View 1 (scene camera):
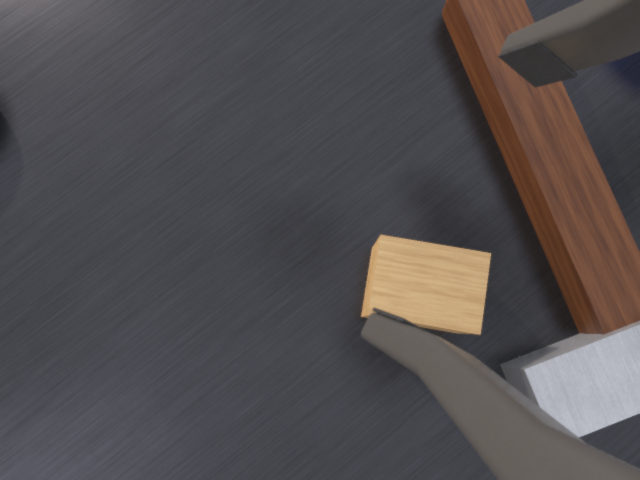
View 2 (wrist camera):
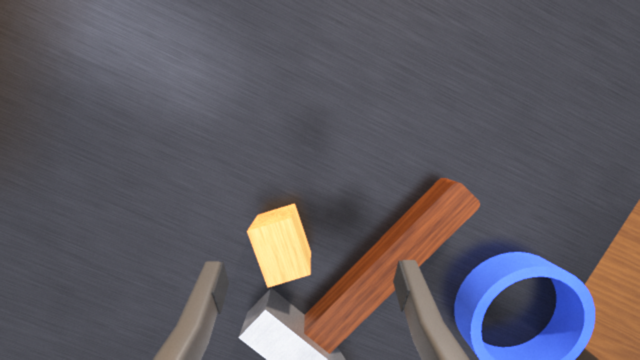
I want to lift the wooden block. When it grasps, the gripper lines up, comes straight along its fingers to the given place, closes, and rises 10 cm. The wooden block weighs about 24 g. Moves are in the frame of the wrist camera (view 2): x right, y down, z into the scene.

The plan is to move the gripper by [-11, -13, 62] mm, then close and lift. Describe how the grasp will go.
It's held firmly, and lifts cleanly.

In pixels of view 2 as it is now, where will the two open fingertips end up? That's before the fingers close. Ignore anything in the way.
[239, 223] and [355, 223]
